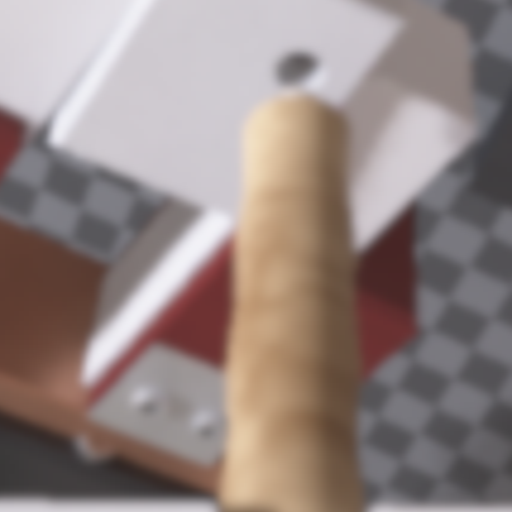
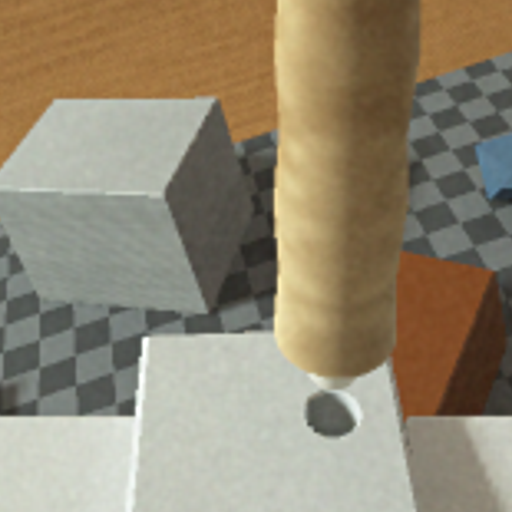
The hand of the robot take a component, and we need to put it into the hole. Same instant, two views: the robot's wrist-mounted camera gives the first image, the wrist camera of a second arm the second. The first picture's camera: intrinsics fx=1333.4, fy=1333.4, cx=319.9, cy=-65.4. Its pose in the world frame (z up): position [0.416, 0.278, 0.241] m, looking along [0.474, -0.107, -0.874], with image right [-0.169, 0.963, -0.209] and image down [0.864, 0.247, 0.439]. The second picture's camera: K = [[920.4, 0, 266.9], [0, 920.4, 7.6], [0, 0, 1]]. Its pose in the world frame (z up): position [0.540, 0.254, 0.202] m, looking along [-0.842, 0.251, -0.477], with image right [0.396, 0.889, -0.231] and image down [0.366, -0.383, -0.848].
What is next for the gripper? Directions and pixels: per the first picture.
It's lined up and straight, so guide it straight in.
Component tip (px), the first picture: [298, 104]
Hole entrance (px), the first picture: [299, 71]
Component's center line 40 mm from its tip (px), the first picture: [292, 479]
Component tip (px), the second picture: [333, 369]
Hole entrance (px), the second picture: [332, 412]
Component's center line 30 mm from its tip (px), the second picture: [346, 55]
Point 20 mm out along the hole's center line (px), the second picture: [339, 229]
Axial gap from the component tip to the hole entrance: 5 mm
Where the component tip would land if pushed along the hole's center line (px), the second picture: [331, 412]
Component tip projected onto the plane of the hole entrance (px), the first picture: [299, 71]
